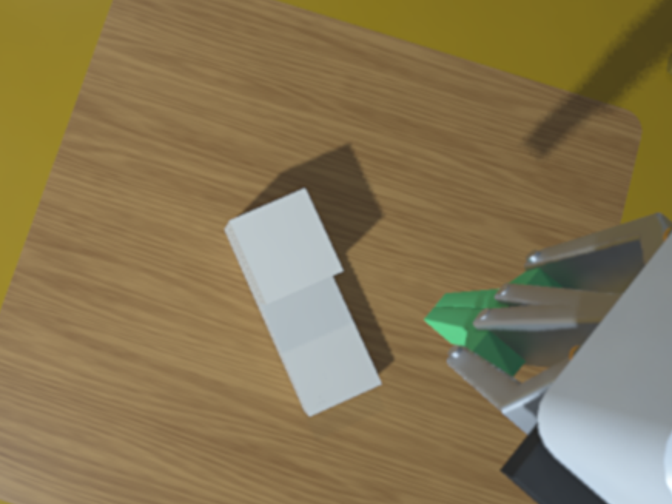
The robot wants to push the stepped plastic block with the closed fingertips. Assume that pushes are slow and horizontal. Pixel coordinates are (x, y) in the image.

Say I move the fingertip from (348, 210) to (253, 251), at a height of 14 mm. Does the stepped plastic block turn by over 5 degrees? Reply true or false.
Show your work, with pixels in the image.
In the image, it goes mostly left.
The center of mass is at (292, 281).
The push's line passes above the center of mass.
Pushing left, above the center of mass, turns it counterclockwise.
Answer: true
